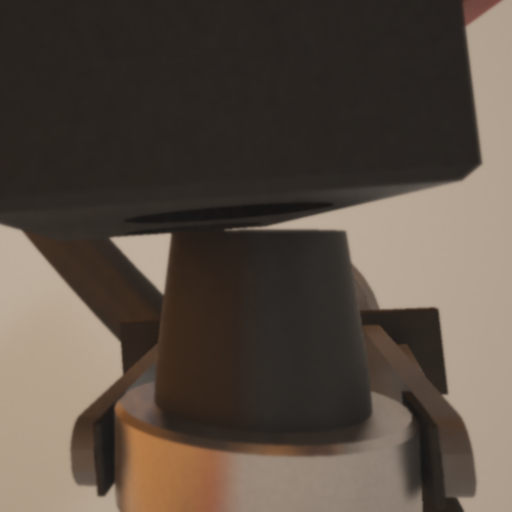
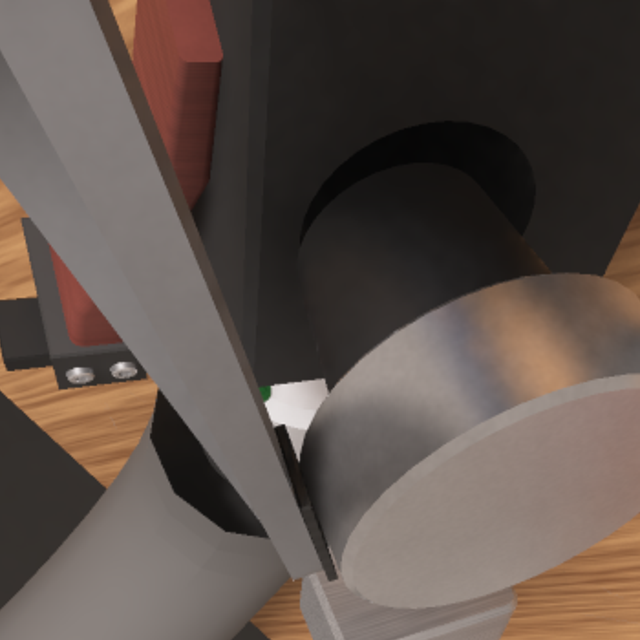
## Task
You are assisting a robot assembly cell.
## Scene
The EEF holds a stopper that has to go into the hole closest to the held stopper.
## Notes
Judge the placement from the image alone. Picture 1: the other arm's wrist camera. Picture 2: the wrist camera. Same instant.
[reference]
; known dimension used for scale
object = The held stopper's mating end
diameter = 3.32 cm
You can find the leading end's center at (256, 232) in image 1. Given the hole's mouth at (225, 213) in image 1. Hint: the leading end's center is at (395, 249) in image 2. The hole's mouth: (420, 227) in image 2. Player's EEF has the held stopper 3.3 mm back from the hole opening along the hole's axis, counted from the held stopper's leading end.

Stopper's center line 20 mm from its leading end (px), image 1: (258, 355)
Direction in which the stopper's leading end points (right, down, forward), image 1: [0.00, -1.00, 0.07]
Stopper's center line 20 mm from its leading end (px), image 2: (454, 363)
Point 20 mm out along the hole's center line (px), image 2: (469, 340)
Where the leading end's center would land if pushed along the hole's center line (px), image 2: (388, 231)
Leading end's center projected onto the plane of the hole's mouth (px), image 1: (254, 211)
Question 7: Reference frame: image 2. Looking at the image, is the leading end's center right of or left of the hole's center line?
Left
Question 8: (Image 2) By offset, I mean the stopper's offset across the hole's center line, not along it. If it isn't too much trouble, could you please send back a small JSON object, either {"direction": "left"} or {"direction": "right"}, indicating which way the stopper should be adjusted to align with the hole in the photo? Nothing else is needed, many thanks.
{"direction": "right"}
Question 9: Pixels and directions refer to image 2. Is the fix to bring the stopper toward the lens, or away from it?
Away from the lens, 2 mm.
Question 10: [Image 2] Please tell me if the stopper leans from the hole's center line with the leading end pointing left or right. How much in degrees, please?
4° left
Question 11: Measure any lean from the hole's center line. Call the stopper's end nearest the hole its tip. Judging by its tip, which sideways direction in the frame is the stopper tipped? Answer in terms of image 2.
Left
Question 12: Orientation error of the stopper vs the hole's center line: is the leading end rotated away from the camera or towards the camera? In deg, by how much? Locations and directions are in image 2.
1° towards
